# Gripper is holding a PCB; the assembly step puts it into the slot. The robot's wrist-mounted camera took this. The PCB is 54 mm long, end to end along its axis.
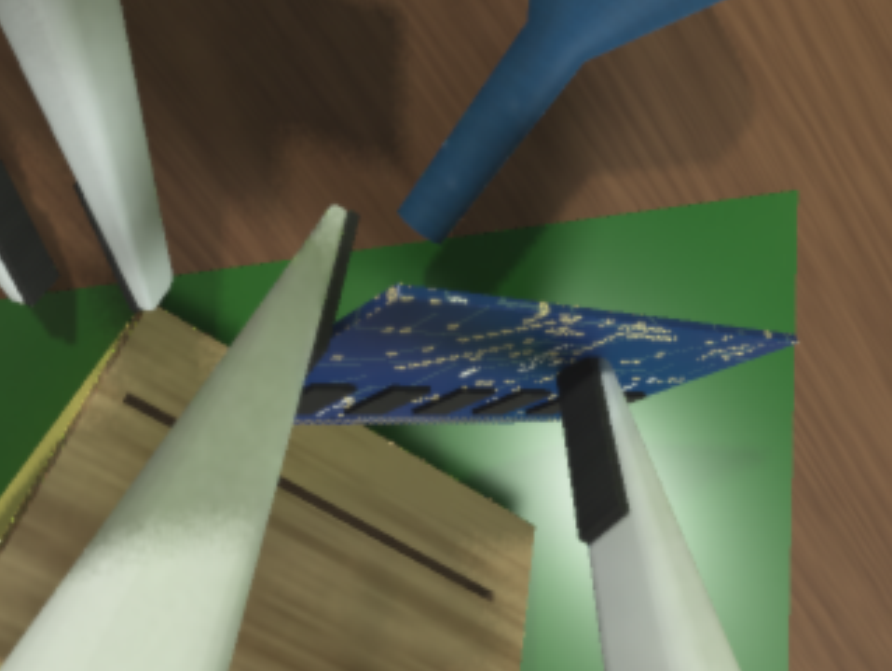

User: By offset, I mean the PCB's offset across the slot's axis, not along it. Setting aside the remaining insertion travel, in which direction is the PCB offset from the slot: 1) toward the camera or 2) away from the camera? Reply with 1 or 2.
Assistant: 2

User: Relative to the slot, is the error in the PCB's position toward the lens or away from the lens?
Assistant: Away from the lens

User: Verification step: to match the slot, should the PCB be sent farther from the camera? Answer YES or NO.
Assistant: NO

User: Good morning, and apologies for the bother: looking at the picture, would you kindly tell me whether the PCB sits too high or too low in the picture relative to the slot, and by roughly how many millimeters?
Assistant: Too high, by 7.8 mm

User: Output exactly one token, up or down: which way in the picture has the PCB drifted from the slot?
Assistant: up

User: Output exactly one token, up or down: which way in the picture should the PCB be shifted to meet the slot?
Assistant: down

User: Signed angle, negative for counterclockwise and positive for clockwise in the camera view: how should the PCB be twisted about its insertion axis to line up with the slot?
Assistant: 27°

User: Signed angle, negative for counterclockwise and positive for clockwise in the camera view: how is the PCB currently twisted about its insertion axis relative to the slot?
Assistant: -27°

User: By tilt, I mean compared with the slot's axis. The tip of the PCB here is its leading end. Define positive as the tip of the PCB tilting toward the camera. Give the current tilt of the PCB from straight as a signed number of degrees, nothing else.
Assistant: 3

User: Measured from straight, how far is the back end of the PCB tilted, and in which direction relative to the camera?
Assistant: 3°, away from the camera

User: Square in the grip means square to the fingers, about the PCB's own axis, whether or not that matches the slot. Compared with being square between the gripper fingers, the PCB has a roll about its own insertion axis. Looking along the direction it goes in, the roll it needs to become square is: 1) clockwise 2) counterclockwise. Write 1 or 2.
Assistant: 1
